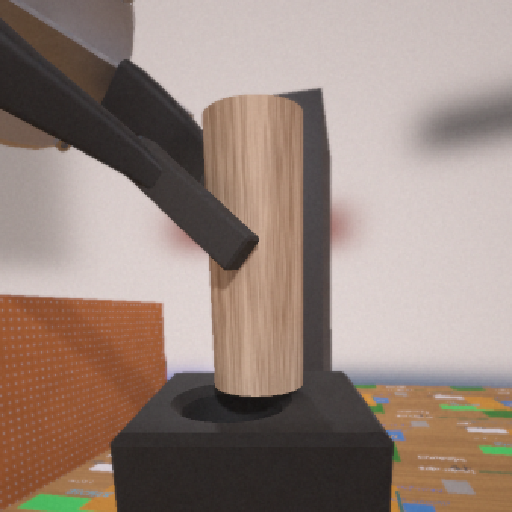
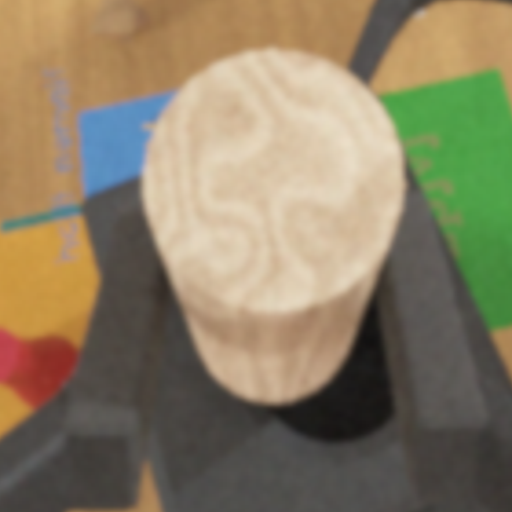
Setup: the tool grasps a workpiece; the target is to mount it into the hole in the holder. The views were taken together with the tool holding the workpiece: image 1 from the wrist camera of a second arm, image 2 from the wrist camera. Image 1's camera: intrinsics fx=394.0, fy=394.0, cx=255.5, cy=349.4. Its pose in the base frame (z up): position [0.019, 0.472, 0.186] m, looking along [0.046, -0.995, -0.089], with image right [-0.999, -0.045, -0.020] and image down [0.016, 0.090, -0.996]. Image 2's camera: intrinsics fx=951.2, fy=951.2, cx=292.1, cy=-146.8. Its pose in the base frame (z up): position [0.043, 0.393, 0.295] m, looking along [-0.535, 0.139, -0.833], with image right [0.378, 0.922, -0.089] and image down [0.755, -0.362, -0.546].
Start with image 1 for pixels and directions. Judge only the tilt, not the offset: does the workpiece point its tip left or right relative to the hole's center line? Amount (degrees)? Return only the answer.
0°
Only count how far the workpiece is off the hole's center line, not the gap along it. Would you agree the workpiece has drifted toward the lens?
No
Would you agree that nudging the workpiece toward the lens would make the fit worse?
No
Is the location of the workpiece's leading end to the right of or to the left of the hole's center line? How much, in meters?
Right, 0.0059 m
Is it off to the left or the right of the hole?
right
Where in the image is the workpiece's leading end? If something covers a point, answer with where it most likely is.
(259, 382)
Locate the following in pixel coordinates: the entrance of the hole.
(231, 399)
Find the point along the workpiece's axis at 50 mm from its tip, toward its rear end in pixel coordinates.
(253, 131)
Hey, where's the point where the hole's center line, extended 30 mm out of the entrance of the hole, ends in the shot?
(226, 249)
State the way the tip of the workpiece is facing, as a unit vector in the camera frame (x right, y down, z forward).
[0.02, 0.98, 0.20]
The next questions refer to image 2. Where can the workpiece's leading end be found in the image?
(273, 309)
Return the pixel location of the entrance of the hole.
(333, 340)
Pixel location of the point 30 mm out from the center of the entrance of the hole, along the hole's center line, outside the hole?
(349, 284)
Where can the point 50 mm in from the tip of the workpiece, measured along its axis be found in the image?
(274, 181)
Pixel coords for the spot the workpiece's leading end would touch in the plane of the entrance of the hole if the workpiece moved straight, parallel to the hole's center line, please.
(273, 312)
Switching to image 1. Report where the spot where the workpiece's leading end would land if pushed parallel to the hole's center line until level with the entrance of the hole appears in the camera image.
(259, 391)
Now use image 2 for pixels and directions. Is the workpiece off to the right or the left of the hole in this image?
The left
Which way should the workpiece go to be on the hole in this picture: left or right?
right
